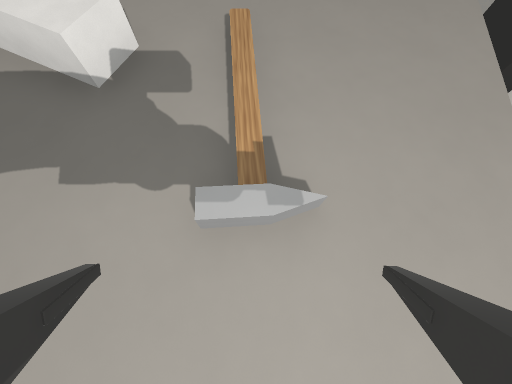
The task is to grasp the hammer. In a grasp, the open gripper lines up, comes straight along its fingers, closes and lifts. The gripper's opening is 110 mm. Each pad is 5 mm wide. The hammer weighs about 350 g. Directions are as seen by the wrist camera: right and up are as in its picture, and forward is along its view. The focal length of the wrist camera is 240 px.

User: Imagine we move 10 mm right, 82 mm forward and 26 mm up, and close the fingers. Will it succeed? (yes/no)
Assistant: yes

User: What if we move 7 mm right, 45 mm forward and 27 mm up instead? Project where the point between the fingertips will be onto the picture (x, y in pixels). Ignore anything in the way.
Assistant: [260, 198]

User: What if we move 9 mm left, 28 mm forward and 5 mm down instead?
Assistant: [230, 261]

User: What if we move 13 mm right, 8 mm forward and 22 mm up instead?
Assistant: [275, 212]

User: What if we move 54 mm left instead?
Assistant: [106, 269]

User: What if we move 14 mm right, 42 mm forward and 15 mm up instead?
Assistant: [272, 219]

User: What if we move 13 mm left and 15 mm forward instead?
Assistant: [218, 258]

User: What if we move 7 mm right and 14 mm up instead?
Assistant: [262, 233]

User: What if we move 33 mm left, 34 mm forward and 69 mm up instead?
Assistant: [186, 120]
